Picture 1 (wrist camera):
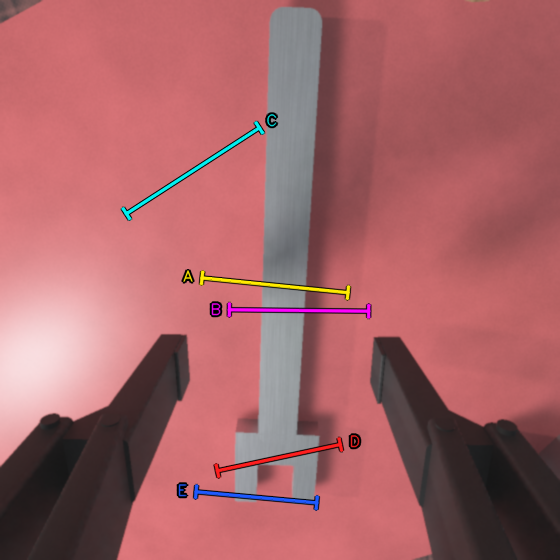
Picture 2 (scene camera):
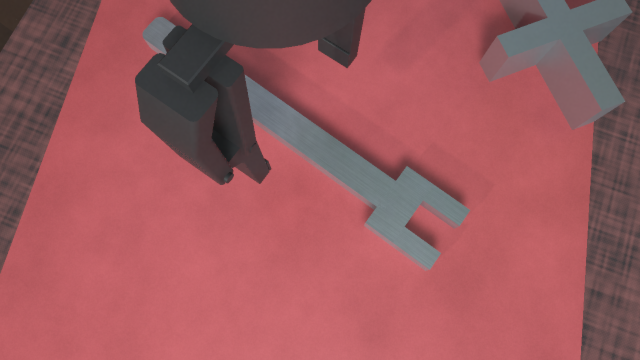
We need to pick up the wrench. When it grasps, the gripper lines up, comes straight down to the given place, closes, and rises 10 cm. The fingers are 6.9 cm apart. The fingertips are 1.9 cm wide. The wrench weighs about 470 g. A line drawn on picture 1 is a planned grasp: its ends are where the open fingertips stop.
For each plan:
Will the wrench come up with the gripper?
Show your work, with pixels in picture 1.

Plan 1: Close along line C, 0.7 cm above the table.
Open fingertips: [126, 213] and [259, 127]
Way in: a finger hits the wrench at [271, 148].
Answer: No
